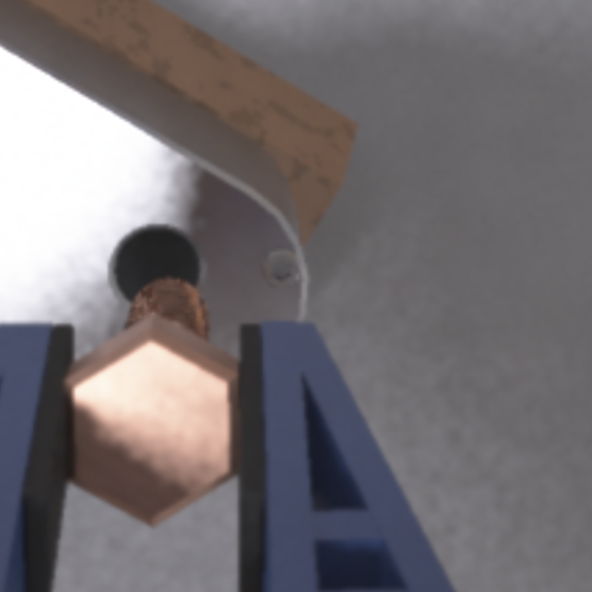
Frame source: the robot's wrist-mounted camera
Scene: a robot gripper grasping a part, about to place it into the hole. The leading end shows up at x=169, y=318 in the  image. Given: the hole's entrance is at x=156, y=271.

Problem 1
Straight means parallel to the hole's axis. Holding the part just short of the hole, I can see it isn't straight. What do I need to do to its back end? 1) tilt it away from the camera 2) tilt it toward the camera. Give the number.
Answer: 1
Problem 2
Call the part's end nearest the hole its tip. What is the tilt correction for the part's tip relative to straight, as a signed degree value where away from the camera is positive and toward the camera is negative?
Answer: -7°
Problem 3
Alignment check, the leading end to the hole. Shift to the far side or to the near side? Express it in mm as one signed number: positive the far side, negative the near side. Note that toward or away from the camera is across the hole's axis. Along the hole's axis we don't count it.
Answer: -1.6
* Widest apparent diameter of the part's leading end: 79 px
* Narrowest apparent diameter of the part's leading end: 77 px
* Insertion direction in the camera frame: [-0.09, -0.09, 0.99]
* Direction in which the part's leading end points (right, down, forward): [-0.09, 0.03, 1.00]
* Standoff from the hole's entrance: 11.0 mm
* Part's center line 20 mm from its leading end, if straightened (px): x=162, y=386
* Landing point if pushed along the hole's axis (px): x=172, y=287
